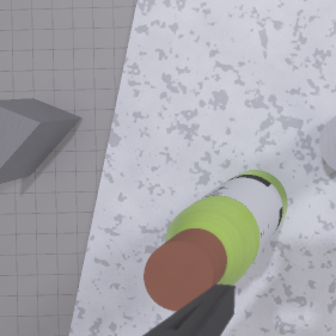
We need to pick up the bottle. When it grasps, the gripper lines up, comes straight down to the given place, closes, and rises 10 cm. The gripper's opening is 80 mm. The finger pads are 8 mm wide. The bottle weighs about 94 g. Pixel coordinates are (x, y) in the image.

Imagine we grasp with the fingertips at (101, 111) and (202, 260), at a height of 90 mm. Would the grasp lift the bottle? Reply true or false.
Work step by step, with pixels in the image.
Way in: a finger hits the bottle at (176, 285).
Answer: false
